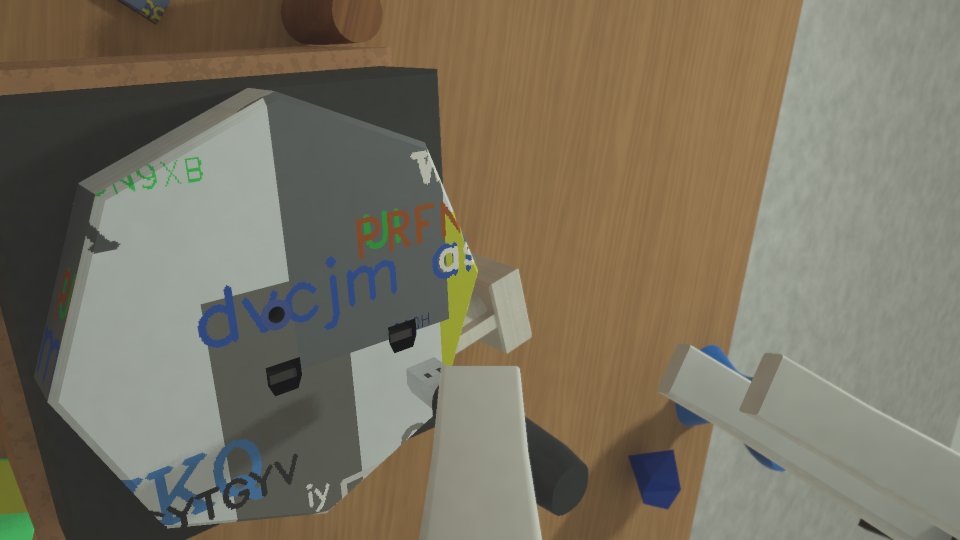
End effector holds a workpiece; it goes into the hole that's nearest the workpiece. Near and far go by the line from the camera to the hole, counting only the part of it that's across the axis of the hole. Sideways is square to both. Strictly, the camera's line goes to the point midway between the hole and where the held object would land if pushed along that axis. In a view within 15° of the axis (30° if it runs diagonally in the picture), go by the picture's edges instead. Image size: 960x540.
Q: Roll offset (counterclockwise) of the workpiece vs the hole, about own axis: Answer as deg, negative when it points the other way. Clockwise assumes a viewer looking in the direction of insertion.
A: 3
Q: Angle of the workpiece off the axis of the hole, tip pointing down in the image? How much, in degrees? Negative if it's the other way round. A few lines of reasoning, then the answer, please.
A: Tip at x=420, y=375
30 mm back along its center line: x=502, y=438
If it were straight, that would be at x=503, y=424
The difference has a component of 12.6 px down in the image
At about 4.86 px/mm, that's 12.6 / 4.86 = 2.6 mm
Its rear end leans asin(2.6 / 30) = 5° that way, so its tip points up in the image
Final answer: -5
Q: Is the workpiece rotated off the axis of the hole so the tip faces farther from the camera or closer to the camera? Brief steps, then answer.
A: If it were straight, the workpiece would be seen about 42° from end-on
It's seen about 46° from end-on
Its rear end leans 46 - 42 = 4° farther from the camera, so its tip points closer to the camera
Final answer: closer
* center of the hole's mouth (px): x=402, y=336
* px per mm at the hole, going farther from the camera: 3.1
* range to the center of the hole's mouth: 18.3 cm
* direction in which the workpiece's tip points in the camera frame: [-0.63, -0.34, 0.70]
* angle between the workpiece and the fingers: 39°
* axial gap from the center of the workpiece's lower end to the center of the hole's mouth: 11.9 mm
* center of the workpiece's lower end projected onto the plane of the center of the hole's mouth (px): x=392, y=358
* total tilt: 6°
